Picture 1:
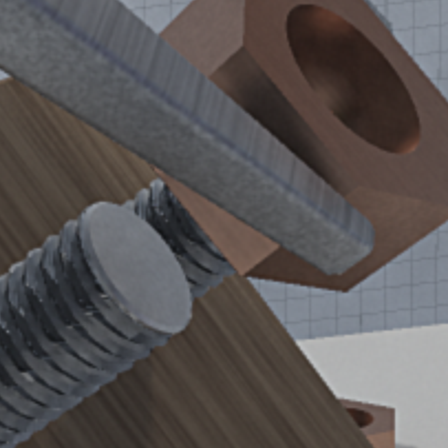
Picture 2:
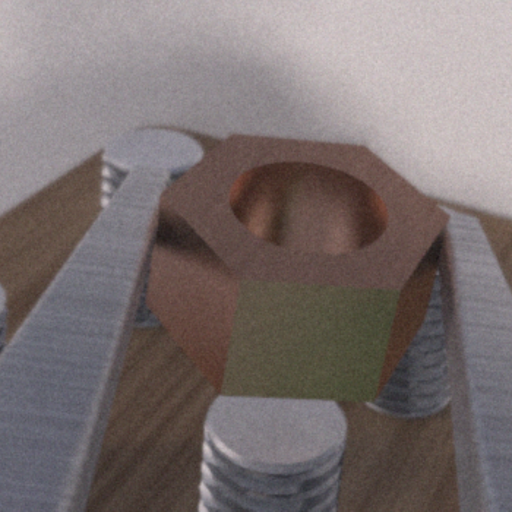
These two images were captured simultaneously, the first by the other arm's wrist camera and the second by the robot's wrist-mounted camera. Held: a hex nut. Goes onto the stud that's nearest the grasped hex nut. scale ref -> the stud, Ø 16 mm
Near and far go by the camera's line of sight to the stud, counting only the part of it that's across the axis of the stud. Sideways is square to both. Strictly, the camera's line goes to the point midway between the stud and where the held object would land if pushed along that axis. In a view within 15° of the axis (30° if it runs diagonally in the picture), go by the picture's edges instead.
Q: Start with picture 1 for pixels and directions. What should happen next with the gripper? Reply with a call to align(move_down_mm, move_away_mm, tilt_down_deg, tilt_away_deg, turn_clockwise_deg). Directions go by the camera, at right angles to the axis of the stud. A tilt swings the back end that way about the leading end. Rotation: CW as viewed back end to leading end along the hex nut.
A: align(1.4, 0.6, 3, 6, 0)
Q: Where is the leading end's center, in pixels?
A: (242, 170)
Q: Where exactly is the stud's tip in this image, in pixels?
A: (141, 264)
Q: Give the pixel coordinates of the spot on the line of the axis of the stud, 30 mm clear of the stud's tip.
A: (395, 75)
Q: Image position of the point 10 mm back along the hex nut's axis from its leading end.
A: (323, 103)
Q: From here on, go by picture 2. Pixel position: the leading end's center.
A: (288, 314)
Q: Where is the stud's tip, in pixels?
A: (277, 418)
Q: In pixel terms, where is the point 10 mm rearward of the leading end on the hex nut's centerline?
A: (303, 234)
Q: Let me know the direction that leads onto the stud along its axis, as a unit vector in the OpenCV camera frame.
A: [-0.11, 0.95, 0.30]
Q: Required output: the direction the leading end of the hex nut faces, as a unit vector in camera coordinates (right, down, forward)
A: [-0.19, 0.91, 0.37]
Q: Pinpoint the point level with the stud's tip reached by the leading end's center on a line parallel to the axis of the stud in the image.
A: (276, 427)
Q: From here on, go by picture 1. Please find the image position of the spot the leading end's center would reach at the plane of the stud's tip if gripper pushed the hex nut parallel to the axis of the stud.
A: (131, 254)
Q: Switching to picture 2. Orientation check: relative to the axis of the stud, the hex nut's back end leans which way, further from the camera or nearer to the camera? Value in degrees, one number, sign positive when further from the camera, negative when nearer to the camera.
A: -5
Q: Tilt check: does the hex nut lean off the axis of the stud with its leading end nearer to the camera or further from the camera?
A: Further
